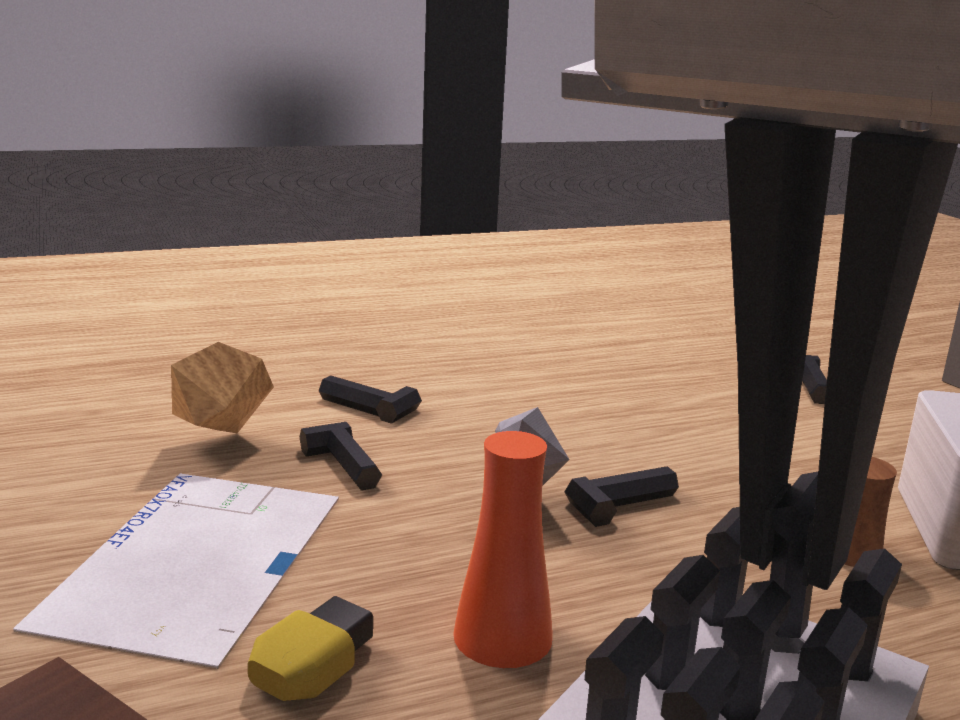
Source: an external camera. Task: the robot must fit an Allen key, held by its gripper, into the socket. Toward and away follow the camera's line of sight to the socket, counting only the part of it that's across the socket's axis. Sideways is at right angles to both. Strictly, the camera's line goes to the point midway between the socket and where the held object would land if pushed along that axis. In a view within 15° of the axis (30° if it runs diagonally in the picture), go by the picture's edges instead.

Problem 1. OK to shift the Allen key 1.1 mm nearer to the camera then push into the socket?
Not yet. Swing the Allen key's tail end 3° to the right and 7° further from the camera, pivoting on its bottom. Roll it 2° anticlockwise, as seen from its tail end. Then make that move, and guide it straight in.
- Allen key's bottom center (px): [786, 626]
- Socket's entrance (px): [782, 640]
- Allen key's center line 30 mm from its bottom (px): [798, 522]
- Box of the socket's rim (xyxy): [761, 627, 803, 652]
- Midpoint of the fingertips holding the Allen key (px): [792, 563]
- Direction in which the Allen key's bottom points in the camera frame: [0.04, 0.89, 0.45]
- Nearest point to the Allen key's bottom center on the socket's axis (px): [784, 629]
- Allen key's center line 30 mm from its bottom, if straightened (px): [806, 515]
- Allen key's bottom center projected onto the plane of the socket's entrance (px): [784, 637]
